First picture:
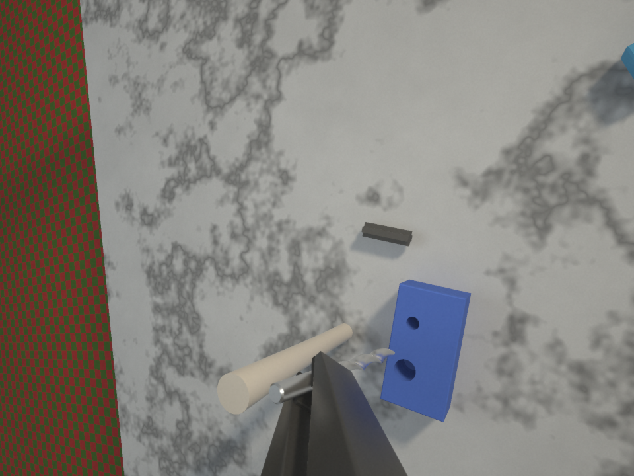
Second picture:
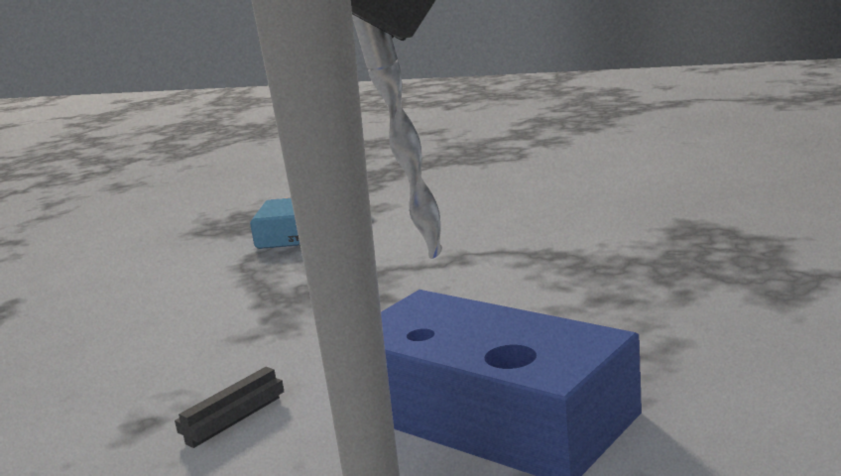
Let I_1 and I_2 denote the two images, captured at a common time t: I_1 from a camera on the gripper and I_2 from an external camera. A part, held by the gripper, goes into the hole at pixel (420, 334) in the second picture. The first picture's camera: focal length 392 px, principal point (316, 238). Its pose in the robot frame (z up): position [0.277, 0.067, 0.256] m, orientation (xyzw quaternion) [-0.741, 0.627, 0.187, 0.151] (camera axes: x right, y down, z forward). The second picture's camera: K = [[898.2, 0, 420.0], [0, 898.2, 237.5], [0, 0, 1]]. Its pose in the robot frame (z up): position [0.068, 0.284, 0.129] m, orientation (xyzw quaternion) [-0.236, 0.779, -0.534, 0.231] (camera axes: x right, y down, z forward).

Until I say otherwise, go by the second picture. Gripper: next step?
Swing the part's back end 9° to the right and 6° away from the viewer, pivoting on its leading end. Move the part 6.4 mm to the left and 10.9 mm away from the viewer. Then slide it straight in.
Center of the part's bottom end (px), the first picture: (388, 352)
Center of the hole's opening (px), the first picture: (412, 323)
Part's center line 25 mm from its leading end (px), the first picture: (365, 361)
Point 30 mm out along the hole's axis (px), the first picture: (398, 334)
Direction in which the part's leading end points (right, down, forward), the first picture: [0.60, 0.07, 0.80]
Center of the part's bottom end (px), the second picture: (435, 251)
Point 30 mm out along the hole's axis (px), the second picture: (408, 231)
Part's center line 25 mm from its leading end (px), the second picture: (410, 161)
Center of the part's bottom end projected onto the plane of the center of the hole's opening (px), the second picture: (446, 349)
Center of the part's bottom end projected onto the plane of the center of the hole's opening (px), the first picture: (402, 340)
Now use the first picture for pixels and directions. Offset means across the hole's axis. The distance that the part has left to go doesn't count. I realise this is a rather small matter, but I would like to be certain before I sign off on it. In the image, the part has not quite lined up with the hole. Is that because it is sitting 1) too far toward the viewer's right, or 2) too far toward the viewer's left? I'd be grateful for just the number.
2
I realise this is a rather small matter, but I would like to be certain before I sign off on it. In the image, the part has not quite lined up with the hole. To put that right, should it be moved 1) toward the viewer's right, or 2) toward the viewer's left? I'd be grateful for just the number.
1
